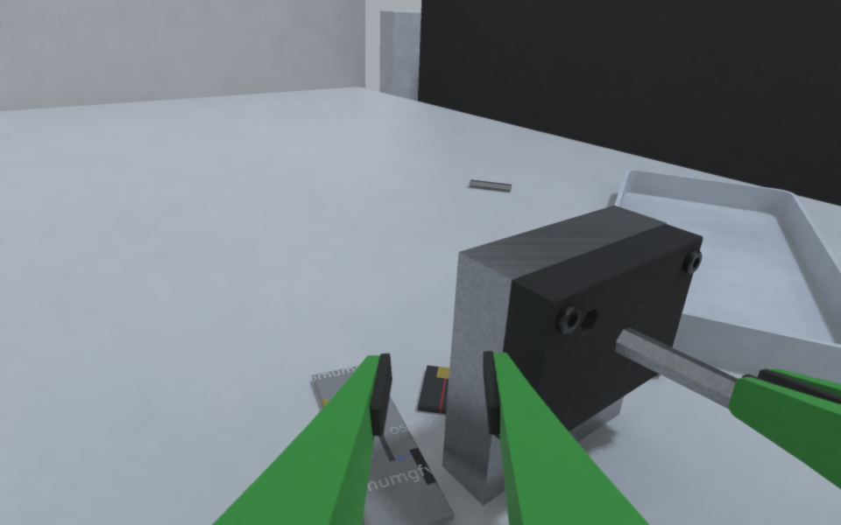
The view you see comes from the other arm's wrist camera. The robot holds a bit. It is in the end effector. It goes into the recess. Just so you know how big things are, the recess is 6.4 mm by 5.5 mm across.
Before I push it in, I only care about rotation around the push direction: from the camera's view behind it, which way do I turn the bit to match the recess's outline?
Counterclockwise
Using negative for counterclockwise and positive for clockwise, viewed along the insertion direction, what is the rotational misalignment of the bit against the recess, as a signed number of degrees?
+14°
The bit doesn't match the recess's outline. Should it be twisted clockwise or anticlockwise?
anticlockwise
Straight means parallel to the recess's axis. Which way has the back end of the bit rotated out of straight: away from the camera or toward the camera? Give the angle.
Away from the camera, 4°
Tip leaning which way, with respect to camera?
Toward the camera.
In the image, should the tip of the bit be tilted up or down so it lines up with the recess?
up
